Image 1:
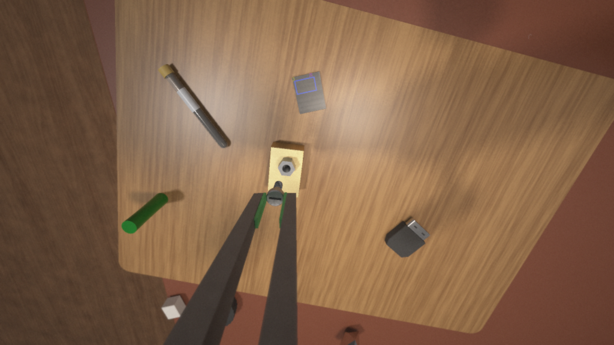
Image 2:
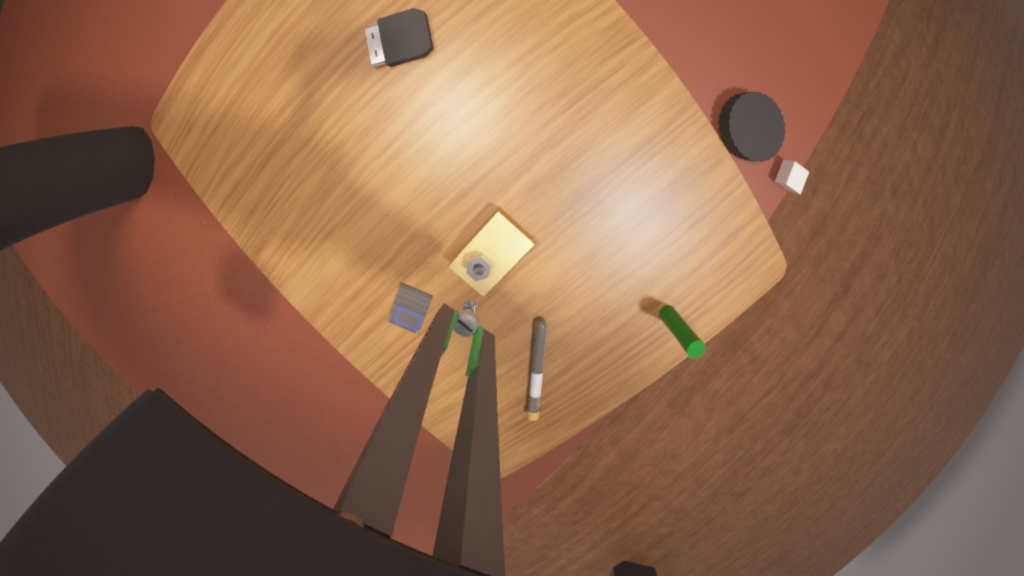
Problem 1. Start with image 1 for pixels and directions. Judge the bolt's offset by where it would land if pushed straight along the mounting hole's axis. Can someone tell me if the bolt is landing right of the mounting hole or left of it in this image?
It's landing left of it.
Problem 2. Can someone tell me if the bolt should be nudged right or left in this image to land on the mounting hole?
It should be nudged right.
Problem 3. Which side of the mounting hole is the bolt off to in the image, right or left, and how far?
Left, 3 mm
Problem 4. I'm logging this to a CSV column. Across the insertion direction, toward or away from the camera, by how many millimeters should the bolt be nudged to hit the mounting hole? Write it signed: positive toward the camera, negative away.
-3
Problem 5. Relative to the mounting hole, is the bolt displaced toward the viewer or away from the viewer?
Toward the viewer
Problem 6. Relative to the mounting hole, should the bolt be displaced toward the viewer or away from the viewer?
Away from the viewer
